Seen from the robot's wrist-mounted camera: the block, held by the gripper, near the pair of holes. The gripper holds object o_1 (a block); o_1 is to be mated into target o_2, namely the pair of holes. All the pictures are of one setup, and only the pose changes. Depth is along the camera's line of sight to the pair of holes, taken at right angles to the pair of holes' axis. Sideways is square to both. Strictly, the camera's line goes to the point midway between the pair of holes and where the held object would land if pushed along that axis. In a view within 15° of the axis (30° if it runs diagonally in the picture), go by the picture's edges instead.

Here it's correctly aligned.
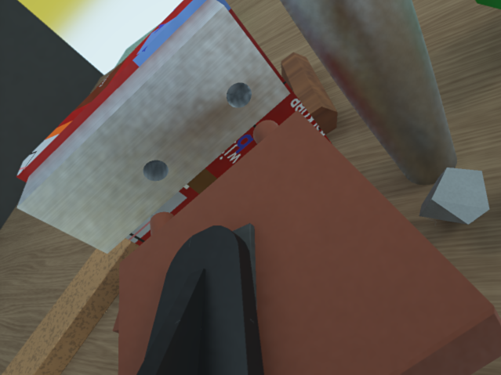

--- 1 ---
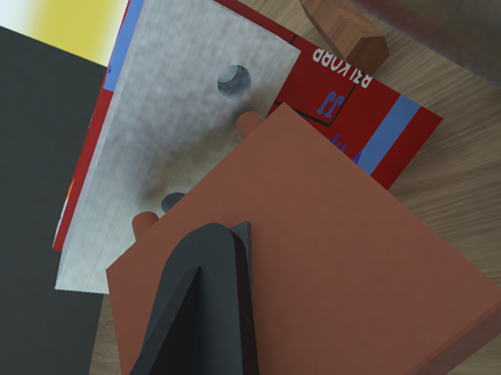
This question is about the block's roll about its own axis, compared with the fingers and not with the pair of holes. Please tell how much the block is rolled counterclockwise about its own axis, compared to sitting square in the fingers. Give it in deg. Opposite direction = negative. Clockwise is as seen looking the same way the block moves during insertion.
0
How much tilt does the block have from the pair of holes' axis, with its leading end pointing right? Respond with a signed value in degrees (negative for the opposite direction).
-7
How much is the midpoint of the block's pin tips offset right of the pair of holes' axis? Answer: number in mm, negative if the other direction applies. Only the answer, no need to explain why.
-4
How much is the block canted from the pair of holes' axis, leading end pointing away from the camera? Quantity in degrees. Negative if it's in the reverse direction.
-5
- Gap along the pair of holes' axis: 2 mm

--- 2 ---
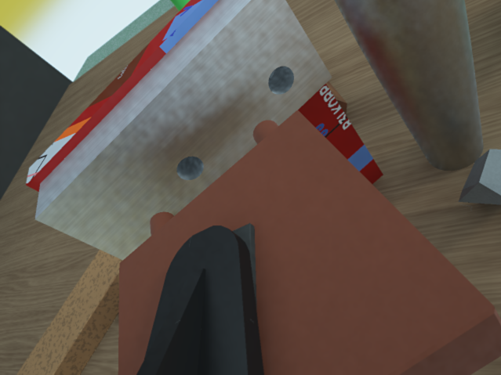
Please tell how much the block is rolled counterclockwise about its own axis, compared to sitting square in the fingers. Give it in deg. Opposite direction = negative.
0
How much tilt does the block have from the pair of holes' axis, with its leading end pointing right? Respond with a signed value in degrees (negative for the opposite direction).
5
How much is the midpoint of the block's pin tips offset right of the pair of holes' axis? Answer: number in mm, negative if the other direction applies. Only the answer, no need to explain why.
-13
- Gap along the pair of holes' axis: 13 mm

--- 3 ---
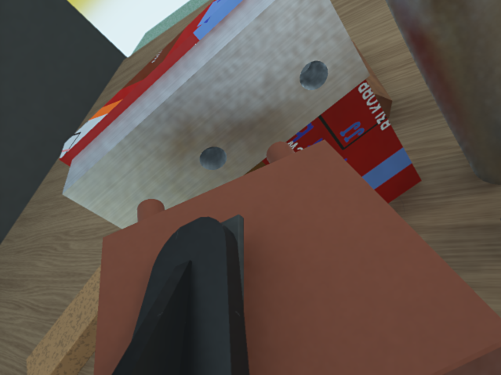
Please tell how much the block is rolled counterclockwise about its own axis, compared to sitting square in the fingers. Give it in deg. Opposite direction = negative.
-20
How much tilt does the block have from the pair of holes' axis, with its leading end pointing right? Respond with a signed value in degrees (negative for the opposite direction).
-3
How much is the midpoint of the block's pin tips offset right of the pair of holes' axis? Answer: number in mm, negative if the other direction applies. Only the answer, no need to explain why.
-17
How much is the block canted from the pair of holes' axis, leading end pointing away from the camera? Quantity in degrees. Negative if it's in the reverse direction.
1
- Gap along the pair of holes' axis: 12 mm

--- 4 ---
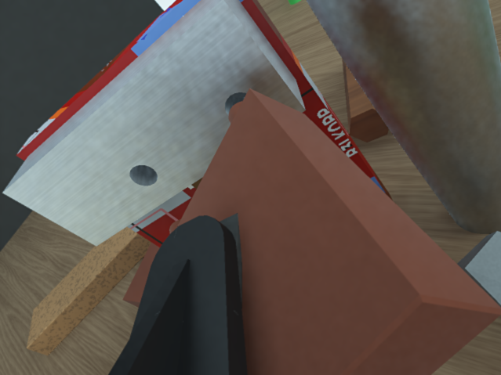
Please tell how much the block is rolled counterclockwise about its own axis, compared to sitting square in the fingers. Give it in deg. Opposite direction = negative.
22
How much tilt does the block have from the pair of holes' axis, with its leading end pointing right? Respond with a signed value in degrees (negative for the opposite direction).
-12
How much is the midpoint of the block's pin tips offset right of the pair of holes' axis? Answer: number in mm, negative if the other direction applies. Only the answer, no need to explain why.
6
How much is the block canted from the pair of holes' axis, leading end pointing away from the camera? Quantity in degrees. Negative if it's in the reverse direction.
9
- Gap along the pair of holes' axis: 10 mm

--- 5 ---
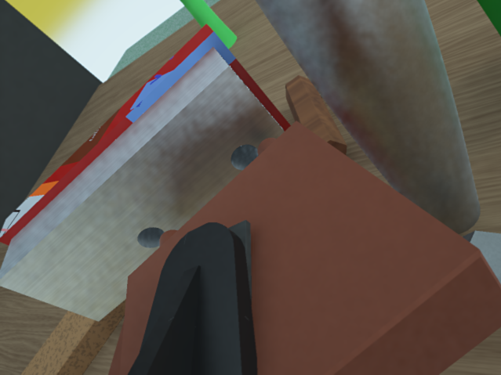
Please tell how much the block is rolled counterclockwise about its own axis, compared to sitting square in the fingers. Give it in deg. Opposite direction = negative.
0
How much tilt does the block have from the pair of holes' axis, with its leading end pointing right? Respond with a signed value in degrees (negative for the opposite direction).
0
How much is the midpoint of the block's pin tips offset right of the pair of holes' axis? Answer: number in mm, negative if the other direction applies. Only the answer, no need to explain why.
6
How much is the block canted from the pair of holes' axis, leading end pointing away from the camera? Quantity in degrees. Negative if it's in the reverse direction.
10
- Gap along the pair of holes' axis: 5 mm
